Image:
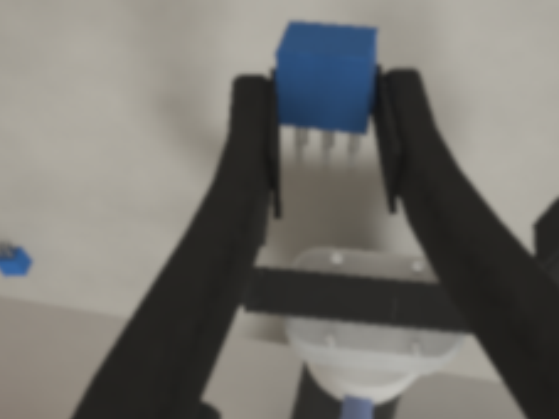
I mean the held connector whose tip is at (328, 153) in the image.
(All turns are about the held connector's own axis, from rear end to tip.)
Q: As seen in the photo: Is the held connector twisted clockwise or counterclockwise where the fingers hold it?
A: Clockwise
